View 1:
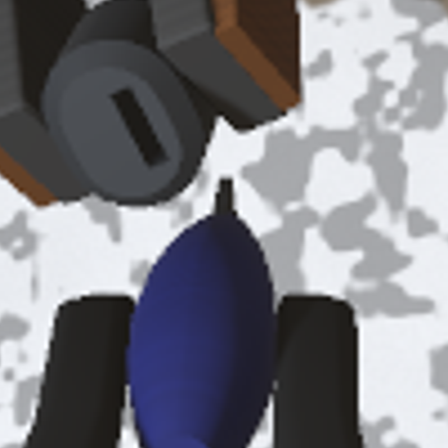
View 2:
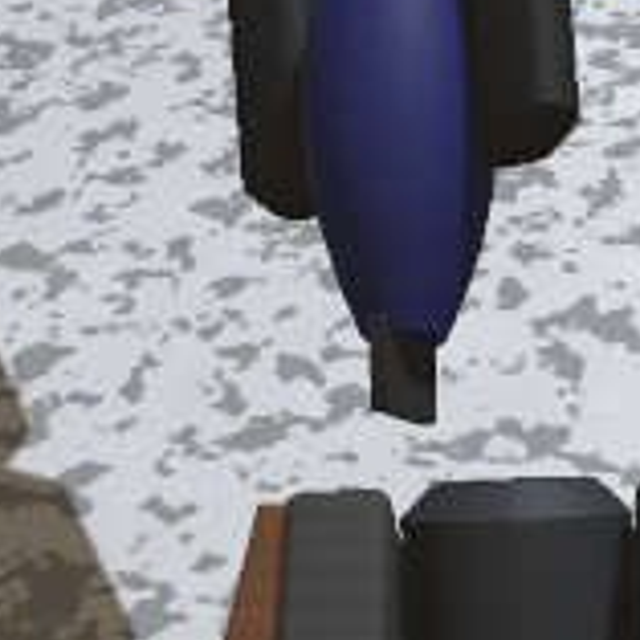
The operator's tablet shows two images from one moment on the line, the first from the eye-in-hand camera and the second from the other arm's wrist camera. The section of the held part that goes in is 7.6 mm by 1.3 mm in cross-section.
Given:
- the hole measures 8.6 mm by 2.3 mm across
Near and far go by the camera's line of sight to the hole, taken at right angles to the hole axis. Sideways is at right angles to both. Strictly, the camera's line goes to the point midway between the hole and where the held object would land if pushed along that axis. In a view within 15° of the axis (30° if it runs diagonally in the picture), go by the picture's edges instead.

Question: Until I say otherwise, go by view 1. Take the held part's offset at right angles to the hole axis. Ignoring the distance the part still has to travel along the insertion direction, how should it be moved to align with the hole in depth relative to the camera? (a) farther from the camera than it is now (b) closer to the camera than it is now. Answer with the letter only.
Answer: b
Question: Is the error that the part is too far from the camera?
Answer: Yes
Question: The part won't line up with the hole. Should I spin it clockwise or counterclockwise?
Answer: Spin it 22° counterclockwise.
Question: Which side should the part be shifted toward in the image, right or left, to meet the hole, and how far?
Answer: Left, 11.0 mm
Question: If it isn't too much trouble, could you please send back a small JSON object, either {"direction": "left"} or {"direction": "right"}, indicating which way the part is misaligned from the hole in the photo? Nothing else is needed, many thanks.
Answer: {"direction": "right"}
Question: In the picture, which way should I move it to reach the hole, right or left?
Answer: left
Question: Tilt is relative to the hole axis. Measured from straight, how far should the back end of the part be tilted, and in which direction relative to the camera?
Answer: 7°, toward the camera
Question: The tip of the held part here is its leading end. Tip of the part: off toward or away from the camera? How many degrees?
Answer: Toward, 7°
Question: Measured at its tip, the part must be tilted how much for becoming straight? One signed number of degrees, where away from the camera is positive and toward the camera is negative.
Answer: +7°
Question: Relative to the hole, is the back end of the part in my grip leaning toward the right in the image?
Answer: Yes
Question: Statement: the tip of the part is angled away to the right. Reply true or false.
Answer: false
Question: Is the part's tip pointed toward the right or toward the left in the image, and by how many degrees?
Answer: Toward the left, 4°
